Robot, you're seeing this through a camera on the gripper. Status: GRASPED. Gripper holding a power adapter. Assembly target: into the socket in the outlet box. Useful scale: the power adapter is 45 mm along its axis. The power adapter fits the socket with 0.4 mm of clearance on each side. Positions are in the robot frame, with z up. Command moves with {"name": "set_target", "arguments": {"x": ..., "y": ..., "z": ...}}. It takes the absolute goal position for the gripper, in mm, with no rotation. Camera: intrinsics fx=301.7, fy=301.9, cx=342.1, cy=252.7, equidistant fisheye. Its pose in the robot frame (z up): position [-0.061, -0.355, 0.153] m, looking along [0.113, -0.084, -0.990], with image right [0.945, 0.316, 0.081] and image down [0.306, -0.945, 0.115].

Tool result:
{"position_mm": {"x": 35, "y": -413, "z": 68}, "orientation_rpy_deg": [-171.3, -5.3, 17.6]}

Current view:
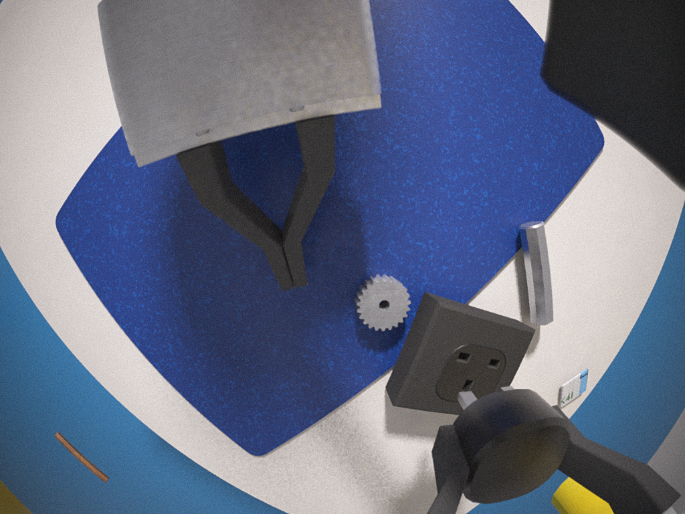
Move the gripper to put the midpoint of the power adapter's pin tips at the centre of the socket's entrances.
{"name": "set_target", "arguments": {"x": 41, "y": -407, "z": 42}}
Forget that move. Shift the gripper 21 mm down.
{"name": "set_target", "arguments": {"x": 35, "y": -413, "z": 47}}
